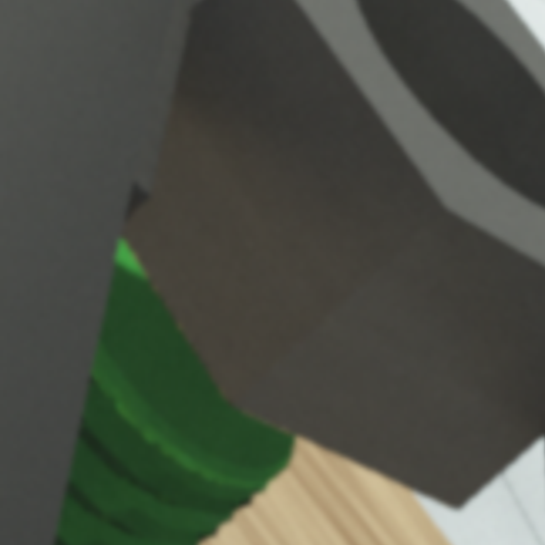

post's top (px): (189, 346)
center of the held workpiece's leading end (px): (282, 261)
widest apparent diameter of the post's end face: 291 px
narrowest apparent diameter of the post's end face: 132 px
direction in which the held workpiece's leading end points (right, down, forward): [-0.69, 0.68, 0.24]
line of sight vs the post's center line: 63.5°
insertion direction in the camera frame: [-0.70, 0.68, 0.23]
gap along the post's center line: 7 mm
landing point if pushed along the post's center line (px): (190, 346)
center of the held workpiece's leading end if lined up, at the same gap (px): (282, 261)
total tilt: 0.6°
